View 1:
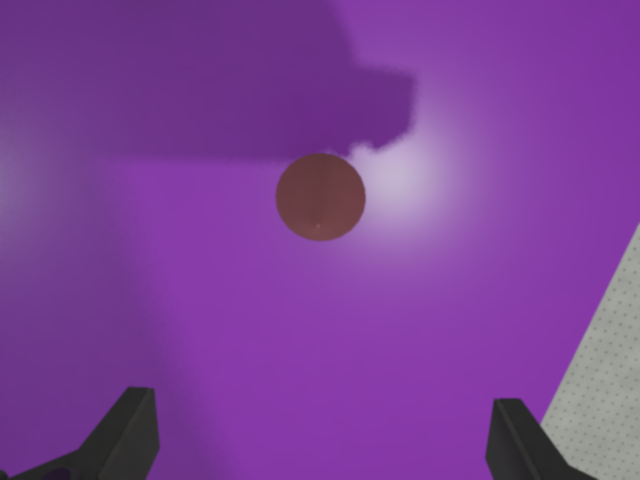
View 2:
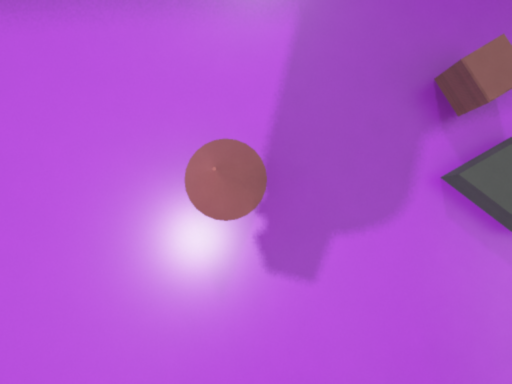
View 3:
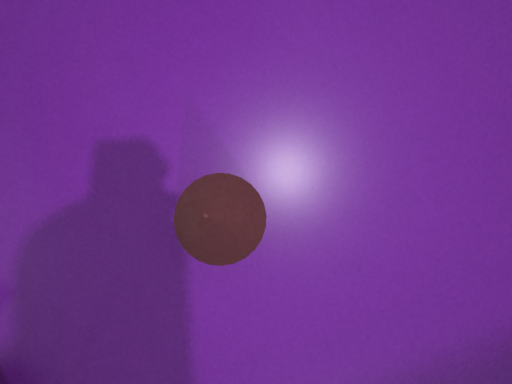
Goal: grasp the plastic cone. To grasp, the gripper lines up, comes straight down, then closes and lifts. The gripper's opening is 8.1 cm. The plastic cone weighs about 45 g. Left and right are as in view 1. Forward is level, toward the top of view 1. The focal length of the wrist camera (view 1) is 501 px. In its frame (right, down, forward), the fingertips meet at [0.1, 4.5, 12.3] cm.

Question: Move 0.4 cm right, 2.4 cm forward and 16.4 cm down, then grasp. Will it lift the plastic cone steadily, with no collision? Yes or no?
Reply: No

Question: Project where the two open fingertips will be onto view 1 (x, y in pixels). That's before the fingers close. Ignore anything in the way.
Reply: [259, 183] and [410, 187]

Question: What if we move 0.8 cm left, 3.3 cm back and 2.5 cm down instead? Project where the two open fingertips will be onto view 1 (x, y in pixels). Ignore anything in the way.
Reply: [170, 452] and [428, 461]

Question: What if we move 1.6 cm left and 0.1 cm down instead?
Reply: [94, 413] and [420, 423]

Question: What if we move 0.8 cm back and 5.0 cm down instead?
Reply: [207, 342] and [442, 349]
